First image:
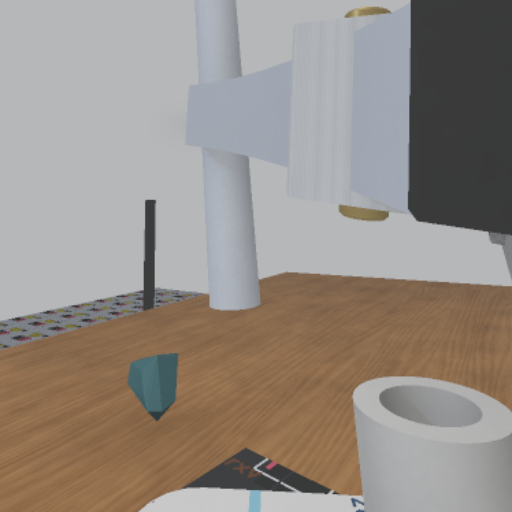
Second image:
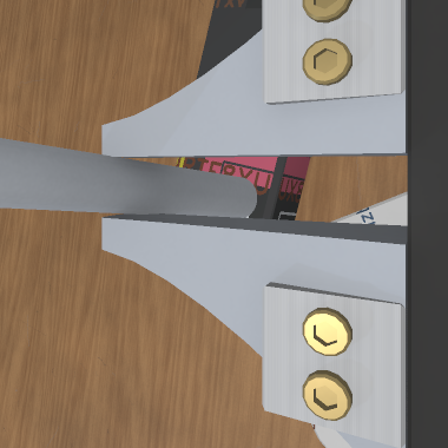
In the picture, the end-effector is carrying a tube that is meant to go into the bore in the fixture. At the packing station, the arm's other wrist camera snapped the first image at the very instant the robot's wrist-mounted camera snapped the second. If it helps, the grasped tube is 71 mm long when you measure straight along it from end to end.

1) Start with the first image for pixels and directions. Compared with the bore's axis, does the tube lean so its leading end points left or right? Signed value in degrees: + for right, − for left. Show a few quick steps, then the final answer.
Leading end at (235,304)
50 mm back along its center line: (219,72)
If it were straight, that would be at (226,71)
The difference has a component of 6.4 px left
At about 4.17 px/mm, that's 6.4 / 4.17 = 1.5 mm
Its back end leans asin(1.5 / 50) = 2° that way, so its leading end points right
Final answer: 2

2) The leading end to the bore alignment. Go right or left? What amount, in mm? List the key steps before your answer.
Leading end at (235,304), bore at (428,404)
Gap along the axis ≈ 4.6 mm
Pushed straight in, it lands at (235,329)
Its miss has a component of 174.5 px left
Scale that way ≈ 6.48 px/mm
Offset = 174.5 / 6.48 = 26.9 mm
Final answer: right, 26.9 mm

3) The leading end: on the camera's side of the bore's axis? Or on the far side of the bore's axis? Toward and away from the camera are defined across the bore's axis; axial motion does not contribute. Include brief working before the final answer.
The first image: leading end at (235,304), bore at (428,404)
The second image: leading end at (238,198), bore at (408,292)
Let g be the gap along the axis, d the offset away from the first image's camera, and s the offset to the right in the first image
s ≈ -26.9 mm
In the first image it looks 12.0 mm out along the axis: 0.94 g + 0.33 d + 0.08 s = 12.0
In the second image it looks -31.1 mm across the axis (down is positive): -1.0 d + 0.08 s = -31.1
Solving: g = 4.9 mm, d = 28.9 mm
Final answer: far side
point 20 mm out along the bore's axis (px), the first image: (401,225)
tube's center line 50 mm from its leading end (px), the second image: (84,181)
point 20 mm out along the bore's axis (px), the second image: (378,301)
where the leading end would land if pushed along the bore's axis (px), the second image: (247,199)

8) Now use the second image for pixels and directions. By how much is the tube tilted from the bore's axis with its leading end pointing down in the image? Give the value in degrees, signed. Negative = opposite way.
-1

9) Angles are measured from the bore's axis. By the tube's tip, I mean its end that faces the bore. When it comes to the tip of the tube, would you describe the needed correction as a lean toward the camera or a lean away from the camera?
Away

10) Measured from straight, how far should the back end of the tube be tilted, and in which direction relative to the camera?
2°, toward the camera
